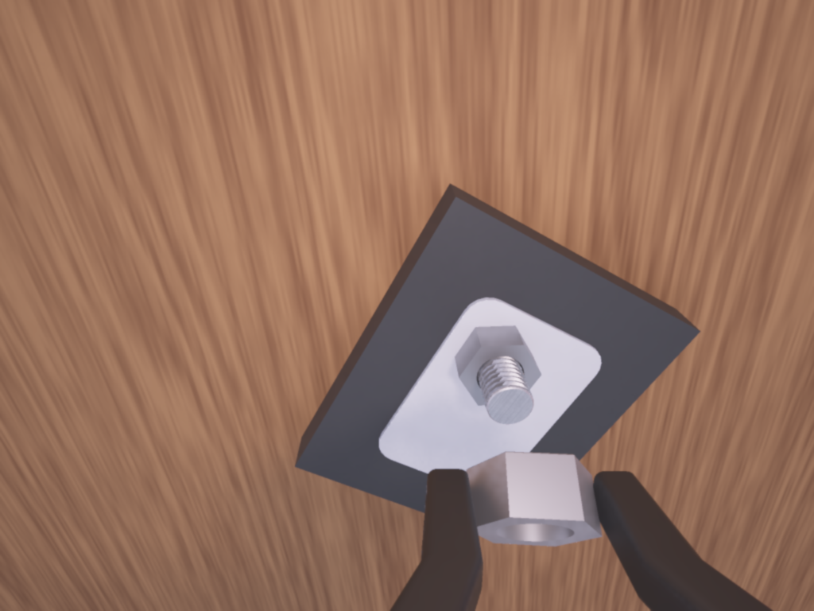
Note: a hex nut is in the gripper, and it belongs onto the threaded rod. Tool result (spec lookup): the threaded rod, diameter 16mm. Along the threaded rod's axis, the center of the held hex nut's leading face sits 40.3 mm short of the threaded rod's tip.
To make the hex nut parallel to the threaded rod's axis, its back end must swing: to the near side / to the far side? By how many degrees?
near side, 23°
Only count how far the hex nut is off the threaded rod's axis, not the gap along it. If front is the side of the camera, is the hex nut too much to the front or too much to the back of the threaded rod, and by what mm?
Too much to the front, 15 mm.
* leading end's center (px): (528, 471)
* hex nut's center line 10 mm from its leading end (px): (532, 515)
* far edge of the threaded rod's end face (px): (515, 423)
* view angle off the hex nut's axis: 72°
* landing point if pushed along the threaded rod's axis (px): (496, 371)
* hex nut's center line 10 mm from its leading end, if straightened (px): (540, 506)
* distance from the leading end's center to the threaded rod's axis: 15 mm
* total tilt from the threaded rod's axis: 26°
